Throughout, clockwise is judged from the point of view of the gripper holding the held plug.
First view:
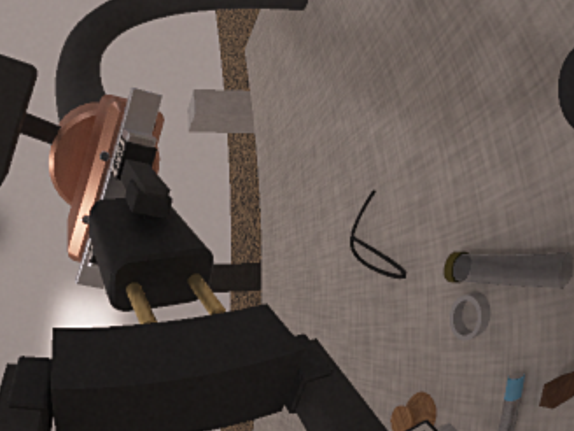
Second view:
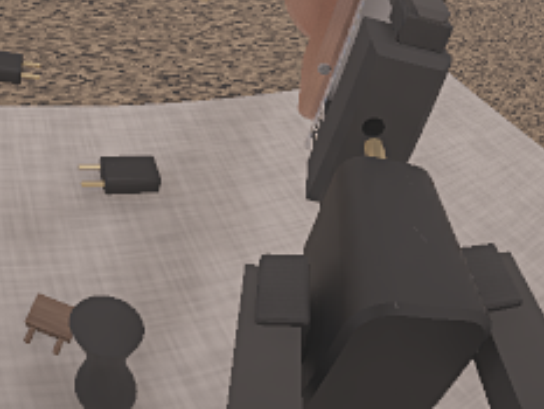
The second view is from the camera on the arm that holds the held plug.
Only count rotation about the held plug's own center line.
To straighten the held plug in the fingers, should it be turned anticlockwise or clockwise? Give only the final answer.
anticlockwise
